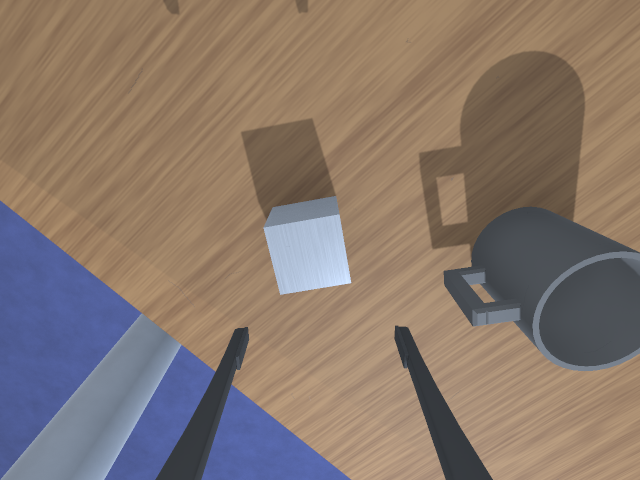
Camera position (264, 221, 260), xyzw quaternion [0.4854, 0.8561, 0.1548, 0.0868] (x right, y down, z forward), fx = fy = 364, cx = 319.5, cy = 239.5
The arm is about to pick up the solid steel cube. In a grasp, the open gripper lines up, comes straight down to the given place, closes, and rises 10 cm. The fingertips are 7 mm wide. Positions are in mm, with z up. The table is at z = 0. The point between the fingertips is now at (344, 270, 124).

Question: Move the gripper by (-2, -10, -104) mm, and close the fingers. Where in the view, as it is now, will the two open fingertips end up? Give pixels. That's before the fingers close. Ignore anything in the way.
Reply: (264, 237) and (355, 236)

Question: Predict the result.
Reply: It's held firmly, and lifts cleanly.
